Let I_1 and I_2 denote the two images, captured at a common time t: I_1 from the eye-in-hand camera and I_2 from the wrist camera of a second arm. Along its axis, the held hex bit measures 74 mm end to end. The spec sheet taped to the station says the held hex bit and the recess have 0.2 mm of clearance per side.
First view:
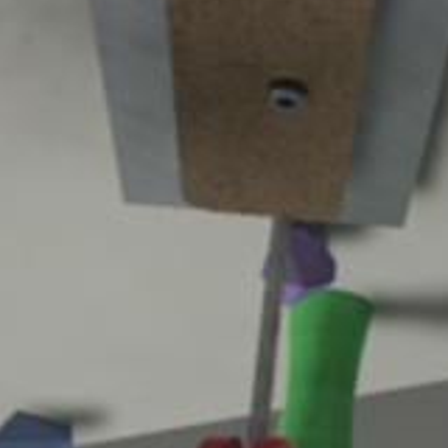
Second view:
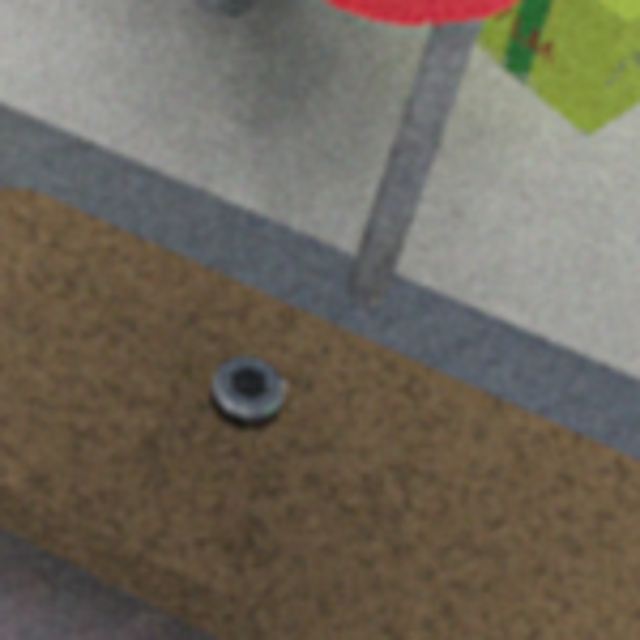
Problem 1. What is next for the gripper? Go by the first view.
Swing the held hex bit's rear end 2° left and 2° towards the camera, pivoting on its tip. Shift the held hex bit 2 mm left and 7 mm towards the camera. Then slide it straight in.
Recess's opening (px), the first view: (285, 102)
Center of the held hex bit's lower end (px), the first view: (281, 216)
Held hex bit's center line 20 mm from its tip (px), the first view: (268, 341)
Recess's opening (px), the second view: (249, 382)
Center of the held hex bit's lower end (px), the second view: (365, 292)
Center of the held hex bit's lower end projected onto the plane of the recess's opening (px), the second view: (336, 403)
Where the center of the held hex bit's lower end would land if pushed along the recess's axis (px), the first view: (295, 127)
